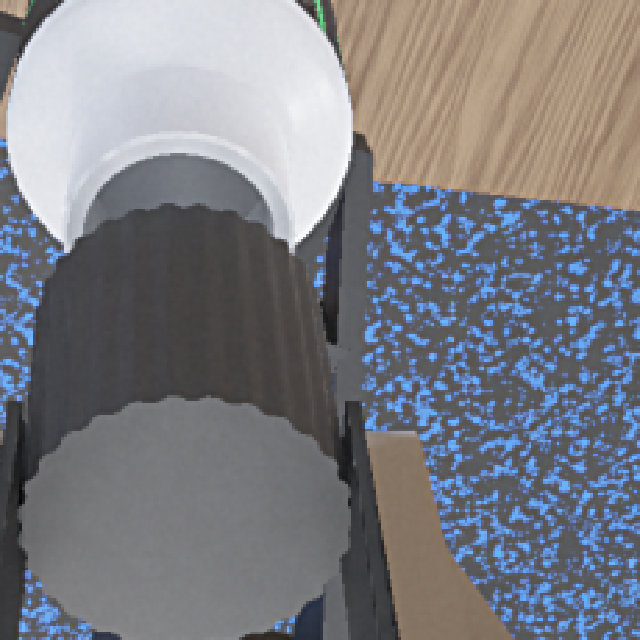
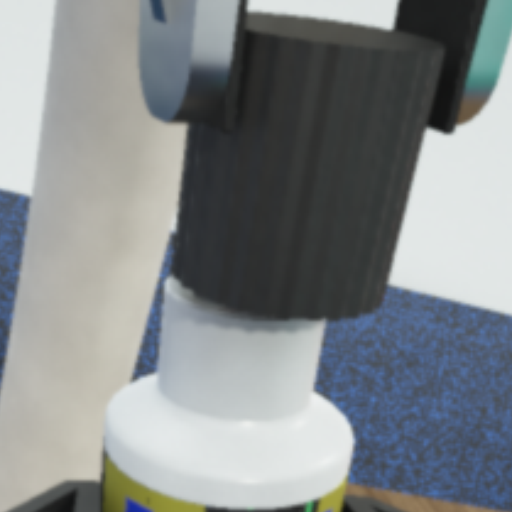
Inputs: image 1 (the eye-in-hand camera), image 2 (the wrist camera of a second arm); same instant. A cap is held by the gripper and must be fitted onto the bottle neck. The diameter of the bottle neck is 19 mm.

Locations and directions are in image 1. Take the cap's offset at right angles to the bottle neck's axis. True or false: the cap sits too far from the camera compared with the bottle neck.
True
